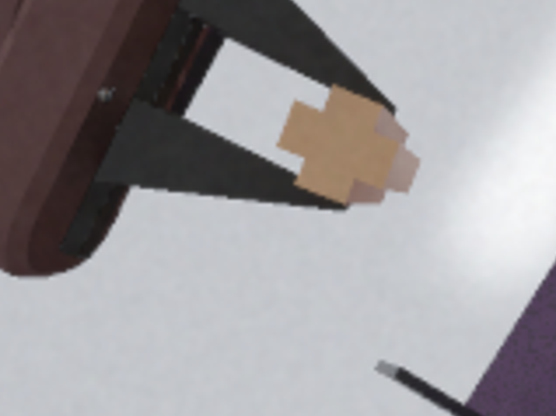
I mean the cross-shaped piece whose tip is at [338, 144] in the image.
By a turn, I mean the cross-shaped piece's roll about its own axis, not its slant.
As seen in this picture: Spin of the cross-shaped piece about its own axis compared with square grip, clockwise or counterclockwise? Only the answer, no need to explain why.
counterclockwise
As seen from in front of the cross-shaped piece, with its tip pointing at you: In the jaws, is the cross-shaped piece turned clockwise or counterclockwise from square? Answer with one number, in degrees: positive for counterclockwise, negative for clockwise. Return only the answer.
4.7
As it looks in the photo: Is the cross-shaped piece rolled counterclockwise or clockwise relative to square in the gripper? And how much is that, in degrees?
4.7° counterclockwise
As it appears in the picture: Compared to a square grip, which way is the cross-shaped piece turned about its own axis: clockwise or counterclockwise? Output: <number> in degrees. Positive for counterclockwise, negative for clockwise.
4.7
